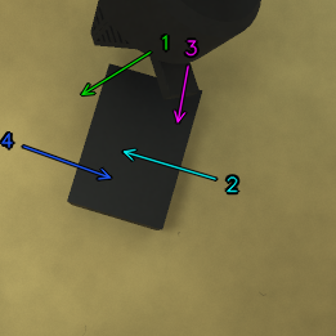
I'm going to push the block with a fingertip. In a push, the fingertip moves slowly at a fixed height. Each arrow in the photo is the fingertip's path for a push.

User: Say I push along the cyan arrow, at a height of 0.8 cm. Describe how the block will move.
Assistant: It slides along with almost no turn.
